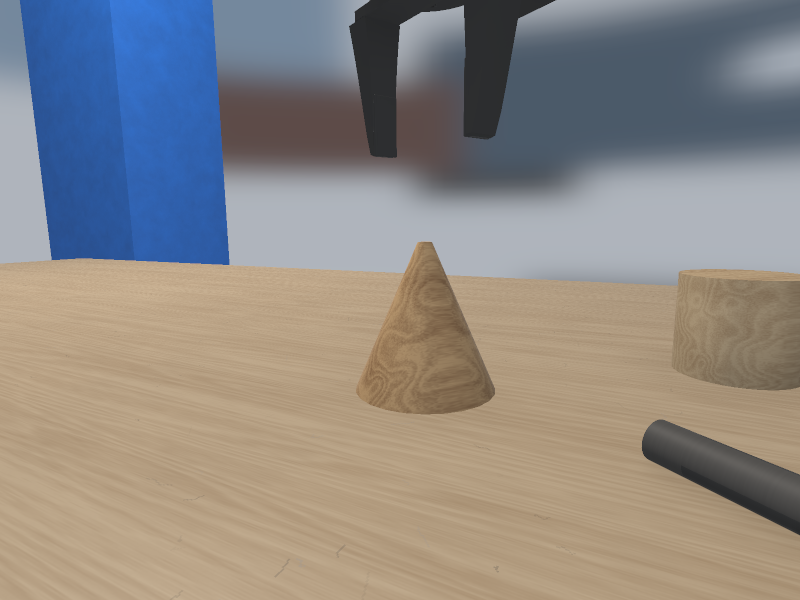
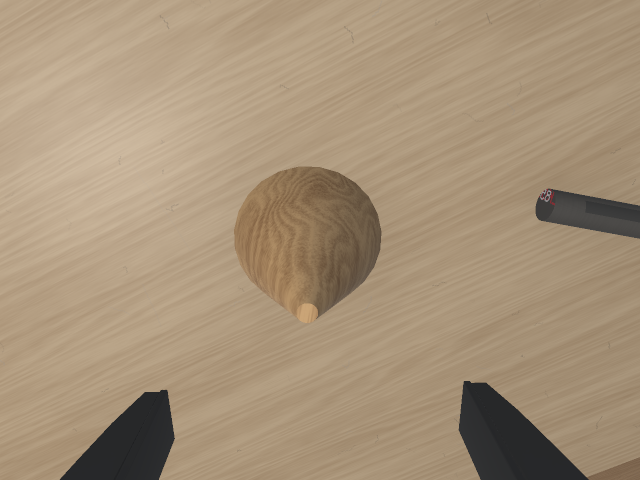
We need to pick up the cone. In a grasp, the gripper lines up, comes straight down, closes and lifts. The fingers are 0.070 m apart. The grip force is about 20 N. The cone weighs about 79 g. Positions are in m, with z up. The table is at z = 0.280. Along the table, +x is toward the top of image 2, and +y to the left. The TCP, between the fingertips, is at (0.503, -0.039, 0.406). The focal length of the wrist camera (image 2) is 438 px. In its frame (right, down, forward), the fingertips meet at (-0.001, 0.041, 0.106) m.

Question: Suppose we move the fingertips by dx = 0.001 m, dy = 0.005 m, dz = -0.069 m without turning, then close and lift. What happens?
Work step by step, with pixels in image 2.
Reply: Open fingertips: (211, 288) and (391, 284)
Their height above the table: 0.058 m
Way in: clear.
The fingers overlap it by 0.022 m from their tips.
Width at the pads: 0.025 m
Once gripped, the pads press on it about 25° from head-on.
Weight: about 79 g
Center of mass: (307, 254), 0.000 m horizontally from the middle of where it's gripped
The pads can hold that.
Answer: It's held firmly, and lifts cleanly.

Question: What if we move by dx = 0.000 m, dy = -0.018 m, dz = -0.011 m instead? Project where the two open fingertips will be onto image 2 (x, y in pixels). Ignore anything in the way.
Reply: (250, 385) and (512, 377)
